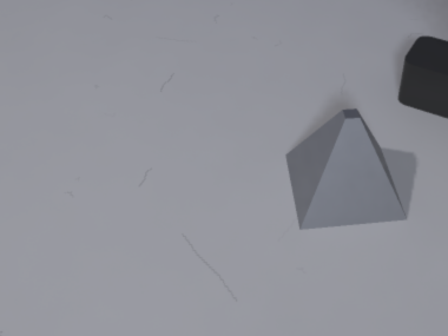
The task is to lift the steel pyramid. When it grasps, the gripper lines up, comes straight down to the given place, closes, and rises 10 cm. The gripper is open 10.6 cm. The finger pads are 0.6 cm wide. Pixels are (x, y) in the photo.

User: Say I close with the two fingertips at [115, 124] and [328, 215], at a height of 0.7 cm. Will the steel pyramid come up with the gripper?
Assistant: No
